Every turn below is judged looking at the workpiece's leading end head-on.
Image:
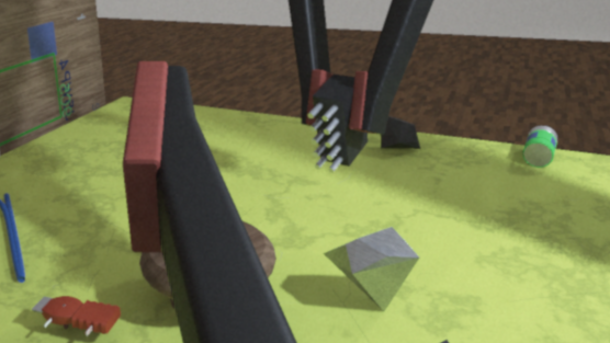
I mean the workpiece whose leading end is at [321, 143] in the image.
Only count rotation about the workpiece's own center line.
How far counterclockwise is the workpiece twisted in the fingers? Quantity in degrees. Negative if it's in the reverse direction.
-6

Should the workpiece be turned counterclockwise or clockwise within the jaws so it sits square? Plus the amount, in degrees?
counterclockwise, 6°

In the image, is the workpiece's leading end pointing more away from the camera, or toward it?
toward
